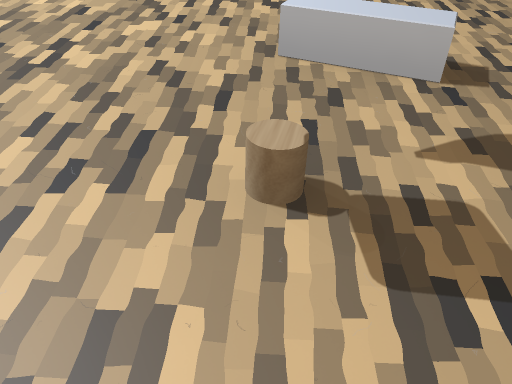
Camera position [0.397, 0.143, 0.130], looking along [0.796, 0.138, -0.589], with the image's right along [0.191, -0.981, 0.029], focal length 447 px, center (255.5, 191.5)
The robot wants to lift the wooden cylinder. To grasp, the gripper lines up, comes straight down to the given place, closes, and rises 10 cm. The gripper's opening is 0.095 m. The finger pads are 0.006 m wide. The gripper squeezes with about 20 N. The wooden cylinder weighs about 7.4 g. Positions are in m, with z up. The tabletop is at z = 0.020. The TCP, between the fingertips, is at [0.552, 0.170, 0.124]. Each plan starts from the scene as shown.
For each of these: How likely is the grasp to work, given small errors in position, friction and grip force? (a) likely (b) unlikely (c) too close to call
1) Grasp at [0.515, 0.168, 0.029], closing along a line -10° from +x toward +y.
c
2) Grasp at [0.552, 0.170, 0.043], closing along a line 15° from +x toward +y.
b
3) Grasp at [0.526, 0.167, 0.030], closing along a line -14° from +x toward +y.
a
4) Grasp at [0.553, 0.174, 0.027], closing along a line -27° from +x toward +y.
b
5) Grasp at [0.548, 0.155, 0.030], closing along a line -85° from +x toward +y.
a
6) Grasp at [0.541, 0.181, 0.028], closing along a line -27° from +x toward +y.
b
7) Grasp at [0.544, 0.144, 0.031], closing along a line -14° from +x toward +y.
b
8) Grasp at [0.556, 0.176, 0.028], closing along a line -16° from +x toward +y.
b
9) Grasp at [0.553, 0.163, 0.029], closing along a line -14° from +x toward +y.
a
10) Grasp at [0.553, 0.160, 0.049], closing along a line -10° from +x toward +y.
b
